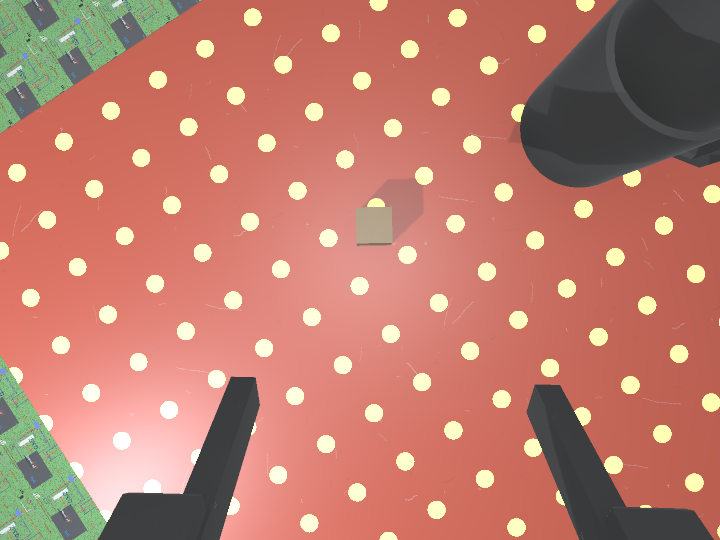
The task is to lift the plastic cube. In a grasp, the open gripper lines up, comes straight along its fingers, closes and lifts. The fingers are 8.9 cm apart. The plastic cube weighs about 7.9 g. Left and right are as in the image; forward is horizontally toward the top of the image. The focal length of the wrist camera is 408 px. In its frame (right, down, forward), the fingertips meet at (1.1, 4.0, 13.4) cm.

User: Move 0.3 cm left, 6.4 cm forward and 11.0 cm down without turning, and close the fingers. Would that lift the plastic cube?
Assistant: Yes.

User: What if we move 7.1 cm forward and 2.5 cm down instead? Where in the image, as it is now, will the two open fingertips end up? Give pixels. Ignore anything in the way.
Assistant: (275, 190) and (503, 194)

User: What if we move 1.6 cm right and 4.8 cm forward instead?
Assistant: (308, 242) and (579, 248)

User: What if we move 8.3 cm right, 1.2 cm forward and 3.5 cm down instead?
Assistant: (479, 336) and (697, 342)

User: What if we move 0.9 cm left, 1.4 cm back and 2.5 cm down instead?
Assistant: (253, 405) and (480, 411)
